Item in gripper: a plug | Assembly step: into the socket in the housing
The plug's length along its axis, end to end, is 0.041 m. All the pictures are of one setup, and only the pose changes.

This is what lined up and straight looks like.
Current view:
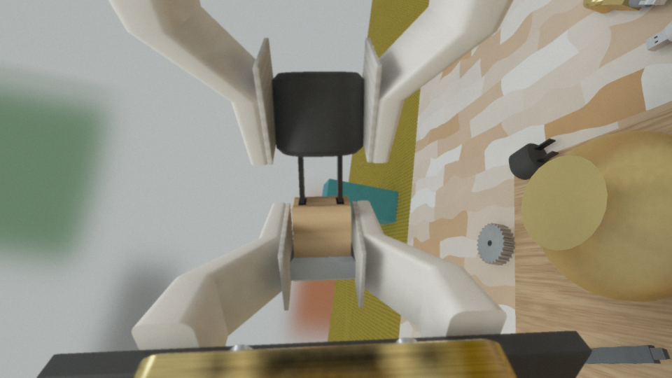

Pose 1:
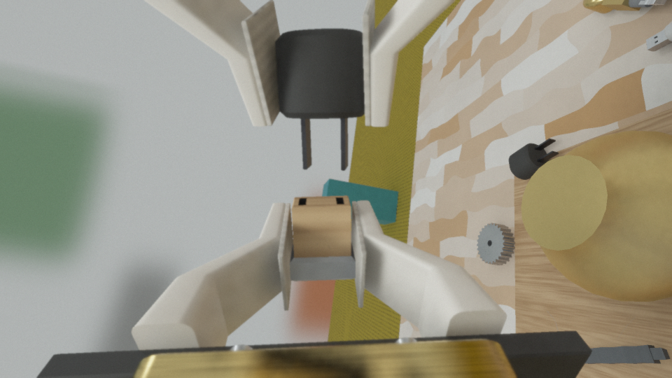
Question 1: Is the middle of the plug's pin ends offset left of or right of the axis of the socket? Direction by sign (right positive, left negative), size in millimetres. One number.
+1.8
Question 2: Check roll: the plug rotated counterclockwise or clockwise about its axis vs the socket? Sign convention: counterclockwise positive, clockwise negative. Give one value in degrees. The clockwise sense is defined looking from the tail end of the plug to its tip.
-13
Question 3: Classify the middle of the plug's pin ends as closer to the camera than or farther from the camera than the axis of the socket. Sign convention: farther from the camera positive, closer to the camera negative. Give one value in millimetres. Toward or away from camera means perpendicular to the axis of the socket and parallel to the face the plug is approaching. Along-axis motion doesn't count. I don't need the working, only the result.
+1.7
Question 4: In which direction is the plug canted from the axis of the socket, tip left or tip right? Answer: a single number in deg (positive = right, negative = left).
0
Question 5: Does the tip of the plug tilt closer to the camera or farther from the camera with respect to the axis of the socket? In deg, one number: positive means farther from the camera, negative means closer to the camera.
0
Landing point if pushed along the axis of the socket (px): (326, 199)
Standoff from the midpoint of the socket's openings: 11.0 mm

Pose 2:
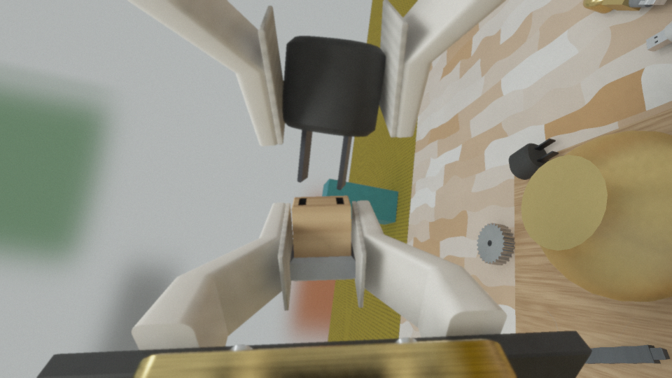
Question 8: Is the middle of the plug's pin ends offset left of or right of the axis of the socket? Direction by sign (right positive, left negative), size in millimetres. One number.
+0.2
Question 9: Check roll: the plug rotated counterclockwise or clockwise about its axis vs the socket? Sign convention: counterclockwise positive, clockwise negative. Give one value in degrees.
-16
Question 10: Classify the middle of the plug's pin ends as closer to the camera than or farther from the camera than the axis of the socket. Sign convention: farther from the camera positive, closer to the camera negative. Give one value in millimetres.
-6.0
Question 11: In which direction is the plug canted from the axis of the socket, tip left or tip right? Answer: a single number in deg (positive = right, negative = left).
-8
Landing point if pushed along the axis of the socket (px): (322, 207)
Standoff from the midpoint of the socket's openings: 7.7 mm

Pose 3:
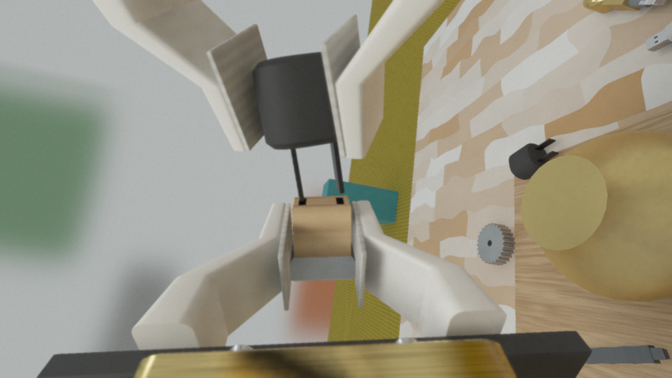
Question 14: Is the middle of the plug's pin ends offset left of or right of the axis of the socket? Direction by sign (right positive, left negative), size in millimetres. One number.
0.0
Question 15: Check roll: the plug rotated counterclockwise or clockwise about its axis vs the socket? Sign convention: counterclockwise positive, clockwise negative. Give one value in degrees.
+8
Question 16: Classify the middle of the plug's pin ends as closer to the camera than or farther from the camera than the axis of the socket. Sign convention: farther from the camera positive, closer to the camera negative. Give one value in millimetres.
-5.7
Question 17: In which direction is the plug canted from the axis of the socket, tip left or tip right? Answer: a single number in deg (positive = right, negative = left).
+7
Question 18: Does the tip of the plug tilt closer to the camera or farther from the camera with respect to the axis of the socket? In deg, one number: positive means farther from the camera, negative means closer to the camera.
-1
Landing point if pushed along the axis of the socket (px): (321, 206)
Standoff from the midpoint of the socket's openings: 4.0 mm

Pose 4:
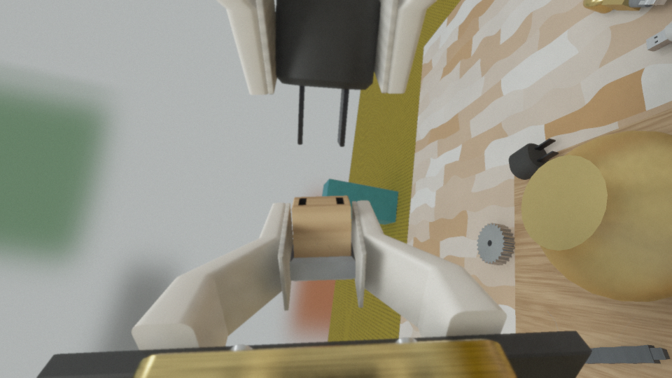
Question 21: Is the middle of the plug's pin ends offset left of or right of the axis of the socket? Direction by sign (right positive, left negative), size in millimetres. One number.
+0.2
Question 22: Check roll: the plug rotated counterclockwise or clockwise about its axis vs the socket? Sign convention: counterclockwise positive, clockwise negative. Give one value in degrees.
+4
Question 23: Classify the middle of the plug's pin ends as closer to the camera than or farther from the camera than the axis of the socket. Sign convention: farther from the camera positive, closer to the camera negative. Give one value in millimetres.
-4.0
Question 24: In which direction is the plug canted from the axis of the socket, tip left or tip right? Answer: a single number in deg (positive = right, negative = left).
-5
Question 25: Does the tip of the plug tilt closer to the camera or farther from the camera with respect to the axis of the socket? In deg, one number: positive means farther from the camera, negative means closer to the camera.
+3
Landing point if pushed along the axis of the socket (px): (321, 205)
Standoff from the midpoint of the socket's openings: 20.1 mm

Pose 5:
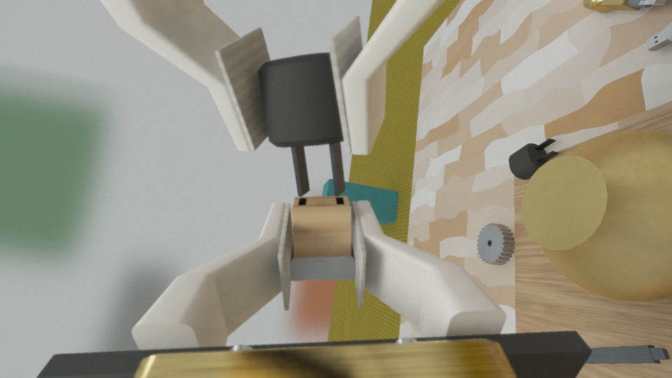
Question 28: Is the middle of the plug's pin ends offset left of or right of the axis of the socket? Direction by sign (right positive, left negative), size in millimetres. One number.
+0.3
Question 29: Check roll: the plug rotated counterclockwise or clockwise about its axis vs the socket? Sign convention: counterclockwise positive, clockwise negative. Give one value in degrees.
-22
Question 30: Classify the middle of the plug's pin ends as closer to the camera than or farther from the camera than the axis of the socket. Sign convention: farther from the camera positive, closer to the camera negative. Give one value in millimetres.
-4.2
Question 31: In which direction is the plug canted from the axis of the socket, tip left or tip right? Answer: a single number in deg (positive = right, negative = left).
+6
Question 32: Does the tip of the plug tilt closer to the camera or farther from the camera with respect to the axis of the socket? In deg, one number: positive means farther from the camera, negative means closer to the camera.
-2
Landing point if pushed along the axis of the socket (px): (322, 205)
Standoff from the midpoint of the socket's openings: 3.9 mm

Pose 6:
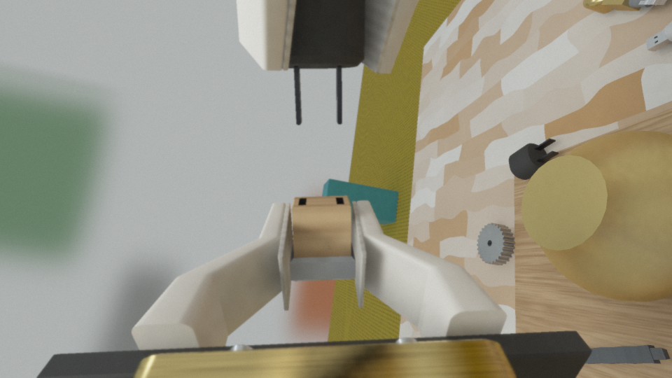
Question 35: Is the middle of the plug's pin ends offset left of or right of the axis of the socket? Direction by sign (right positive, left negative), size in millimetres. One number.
-0.1
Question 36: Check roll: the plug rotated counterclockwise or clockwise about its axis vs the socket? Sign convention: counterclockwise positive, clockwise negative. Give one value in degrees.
0
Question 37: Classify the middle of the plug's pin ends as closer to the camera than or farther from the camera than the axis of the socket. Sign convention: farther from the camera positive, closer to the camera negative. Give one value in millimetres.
+0.4
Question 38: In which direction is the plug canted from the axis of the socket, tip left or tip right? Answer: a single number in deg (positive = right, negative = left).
0
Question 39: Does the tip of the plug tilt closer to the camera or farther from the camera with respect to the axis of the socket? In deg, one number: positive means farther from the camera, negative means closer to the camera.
0
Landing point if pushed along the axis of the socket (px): (321, 200)
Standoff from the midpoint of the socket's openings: 25.8 mm

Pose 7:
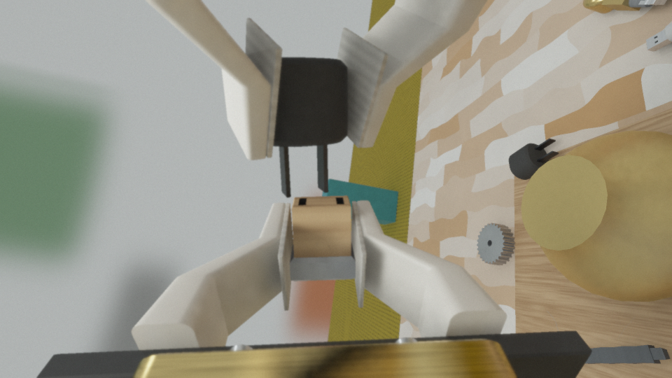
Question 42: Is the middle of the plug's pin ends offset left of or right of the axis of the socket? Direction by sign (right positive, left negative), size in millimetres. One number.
-5.3
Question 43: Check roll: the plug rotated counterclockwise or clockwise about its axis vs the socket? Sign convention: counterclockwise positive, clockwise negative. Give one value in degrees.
+20
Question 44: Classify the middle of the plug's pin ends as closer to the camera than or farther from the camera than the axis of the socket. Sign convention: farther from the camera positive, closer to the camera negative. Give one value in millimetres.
-1.5
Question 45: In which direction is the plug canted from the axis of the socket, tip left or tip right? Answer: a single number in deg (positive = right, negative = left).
0
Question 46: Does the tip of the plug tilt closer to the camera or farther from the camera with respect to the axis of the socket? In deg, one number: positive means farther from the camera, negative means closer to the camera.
0
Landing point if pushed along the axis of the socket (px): (305, 203)
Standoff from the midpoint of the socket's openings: 3.6 mm
